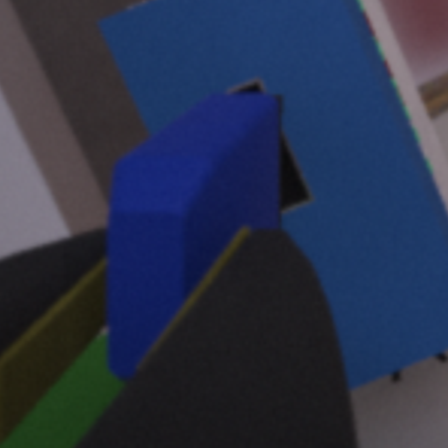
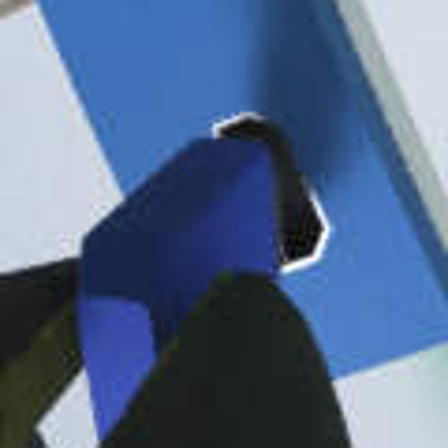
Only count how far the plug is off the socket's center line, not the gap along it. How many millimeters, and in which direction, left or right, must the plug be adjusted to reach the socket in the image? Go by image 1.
1.4 mm, left
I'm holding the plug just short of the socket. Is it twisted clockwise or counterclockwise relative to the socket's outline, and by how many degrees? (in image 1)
Clockwise, 24 degrees.
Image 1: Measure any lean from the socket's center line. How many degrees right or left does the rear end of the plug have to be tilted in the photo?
2° left.
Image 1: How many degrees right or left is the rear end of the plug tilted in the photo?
2° right.
